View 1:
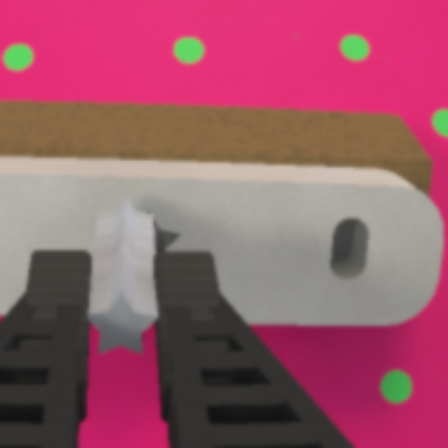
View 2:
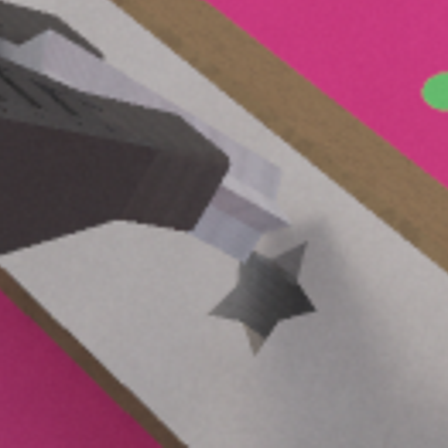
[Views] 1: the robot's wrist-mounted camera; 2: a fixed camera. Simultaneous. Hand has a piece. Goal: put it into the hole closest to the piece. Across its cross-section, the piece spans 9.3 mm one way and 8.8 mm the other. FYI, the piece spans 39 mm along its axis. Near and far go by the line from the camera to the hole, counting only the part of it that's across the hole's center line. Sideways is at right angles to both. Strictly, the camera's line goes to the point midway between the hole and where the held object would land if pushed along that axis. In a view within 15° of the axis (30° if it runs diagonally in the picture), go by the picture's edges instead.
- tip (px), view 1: (125, 222)
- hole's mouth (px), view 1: (147, 243)
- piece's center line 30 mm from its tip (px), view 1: (122, 297)
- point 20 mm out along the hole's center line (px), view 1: (145, 279)
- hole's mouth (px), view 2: (265, 293)
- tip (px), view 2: (251, 212)
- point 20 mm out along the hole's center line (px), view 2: (160, 214)
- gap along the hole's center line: 4.7 mm
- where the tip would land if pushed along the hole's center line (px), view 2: (274, 230)
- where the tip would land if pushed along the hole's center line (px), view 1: (126, 215)
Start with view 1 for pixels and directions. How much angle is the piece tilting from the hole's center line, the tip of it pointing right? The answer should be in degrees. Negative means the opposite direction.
-2
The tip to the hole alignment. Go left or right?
right
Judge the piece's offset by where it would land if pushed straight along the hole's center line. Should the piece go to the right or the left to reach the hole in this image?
The right
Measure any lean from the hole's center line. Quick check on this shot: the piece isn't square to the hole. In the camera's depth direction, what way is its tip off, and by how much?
Toward the camera, 5°
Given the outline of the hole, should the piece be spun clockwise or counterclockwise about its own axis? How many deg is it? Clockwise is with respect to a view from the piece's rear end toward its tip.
0 degrees
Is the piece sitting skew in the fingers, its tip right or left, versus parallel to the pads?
right
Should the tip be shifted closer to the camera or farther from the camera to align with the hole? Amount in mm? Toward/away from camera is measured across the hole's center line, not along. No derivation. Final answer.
farther, 4.6 mm
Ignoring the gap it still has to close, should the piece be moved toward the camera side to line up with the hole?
No
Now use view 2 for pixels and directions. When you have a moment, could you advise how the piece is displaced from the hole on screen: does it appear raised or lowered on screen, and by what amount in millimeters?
Raised, 5.1 mm
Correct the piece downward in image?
Yes
